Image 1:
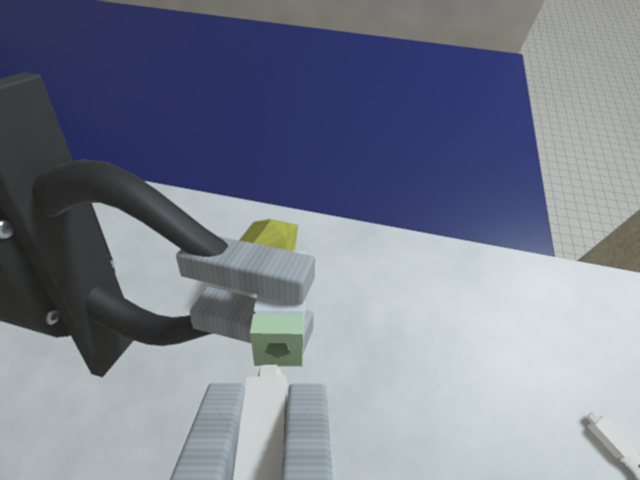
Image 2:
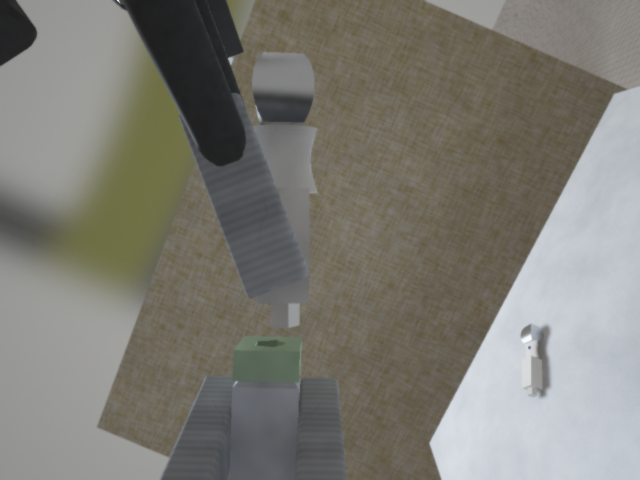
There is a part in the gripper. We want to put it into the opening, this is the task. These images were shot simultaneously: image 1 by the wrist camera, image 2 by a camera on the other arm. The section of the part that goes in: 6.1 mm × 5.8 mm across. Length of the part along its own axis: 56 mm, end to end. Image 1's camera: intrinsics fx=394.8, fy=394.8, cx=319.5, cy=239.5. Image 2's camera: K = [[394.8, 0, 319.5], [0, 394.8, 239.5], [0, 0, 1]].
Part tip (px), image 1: (269, 371)
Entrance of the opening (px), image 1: (277, 350)
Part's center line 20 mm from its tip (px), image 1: (263, 455)
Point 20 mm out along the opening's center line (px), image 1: (269, 430)
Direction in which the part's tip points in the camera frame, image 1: [-0.04, -0.58, 0.82]
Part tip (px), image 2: (283, 325)
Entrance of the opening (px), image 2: (270, 343)
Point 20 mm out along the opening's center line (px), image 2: (272, 247)
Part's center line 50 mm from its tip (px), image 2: (284, 87)
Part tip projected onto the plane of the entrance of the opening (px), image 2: (283, 345)
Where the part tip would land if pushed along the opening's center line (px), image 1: (271, 357)

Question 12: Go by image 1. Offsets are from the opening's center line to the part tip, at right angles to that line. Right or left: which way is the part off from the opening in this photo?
It's off to the left.

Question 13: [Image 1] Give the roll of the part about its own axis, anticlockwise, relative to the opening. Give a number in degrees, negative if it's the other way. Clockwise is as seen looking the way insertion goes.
3

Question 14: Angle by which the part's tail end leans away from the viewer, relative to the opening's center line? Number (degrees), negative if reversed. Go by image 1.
-2

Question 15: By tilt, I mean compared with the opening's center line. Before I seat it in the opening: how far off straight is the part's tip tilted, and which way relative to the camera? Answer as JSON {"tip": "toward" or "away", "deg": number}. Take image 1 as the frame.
{"tip": "away", "deg": 2}

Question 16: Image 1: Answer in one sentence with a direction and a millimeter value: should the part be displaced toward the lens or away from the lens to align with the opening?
It should be displaced 3.0 mm toward the lens.

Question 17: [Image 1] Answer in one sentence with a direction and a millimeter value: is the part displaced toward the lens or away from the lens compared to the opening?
It is displaced 3.0 mm away from the lens.

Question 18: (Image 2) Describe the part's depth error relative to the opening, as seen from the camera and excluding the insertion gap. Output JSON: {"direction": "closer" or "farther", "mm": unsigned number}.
{"direction": "closer", "mm": 1.9}
